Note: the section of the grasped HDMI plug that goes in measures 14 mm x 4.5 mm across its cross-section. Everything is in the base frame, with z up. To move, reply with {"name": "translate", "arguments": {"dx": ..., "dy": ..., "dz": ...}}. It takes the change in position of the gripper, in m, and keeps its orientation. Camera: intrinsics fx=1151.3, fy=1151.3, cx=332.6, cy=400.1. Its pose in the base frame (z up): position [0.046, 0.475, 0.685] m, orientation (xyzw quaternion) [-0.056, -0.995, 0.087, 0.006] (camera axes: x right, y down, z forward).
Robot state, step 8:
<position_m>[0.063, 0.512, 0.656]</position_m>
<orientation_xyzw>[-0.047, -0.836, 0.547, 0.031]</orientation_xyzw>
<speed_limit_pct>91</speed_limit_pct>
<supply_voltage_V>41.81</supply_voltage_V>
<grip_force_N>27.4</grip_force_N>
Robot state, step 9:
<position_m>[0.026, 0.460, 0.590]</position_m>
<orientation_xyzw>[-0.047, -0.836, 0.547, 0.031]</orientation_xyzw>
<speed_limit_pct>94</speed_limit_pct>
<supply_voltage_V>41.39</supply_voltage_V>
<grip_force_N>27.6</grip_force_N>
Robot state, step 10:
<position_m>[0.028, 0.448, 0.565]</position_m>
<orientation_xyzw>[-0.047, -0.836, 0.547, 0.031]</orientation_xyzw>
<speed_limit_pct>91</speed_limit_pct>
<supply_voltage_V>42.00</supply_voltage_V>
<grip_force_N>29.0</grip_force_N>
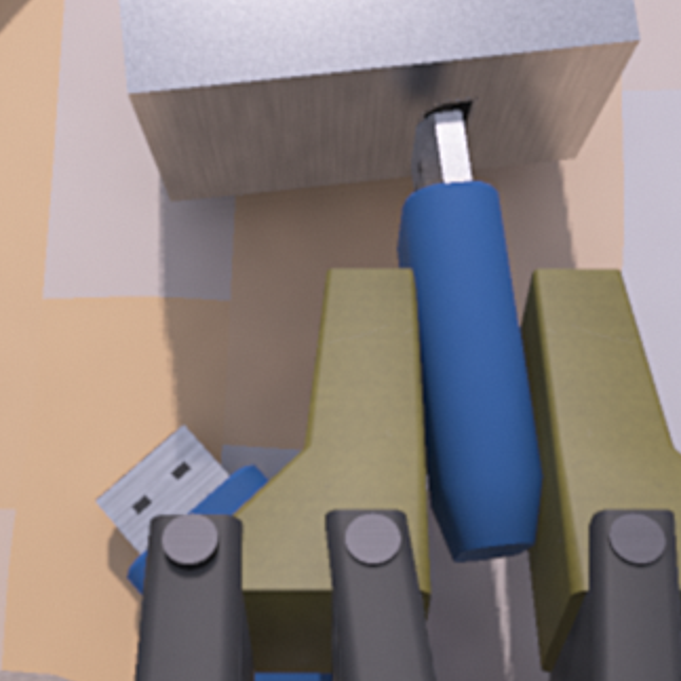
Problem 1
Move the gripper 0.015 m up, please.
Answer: {"name": "translate", "arguments": {"dx": 0.000, "dy": 0.000, "dz": 0.015}}

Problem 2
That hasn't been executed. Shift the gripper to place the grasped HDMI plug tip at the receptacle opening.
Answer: {"name": "translate", "arguments": {"dx": -0.002, "dy": -0.004, "dz": -0.006}}

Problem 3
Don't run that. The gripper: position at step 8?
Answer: [0.063, 0.512, 0.656]
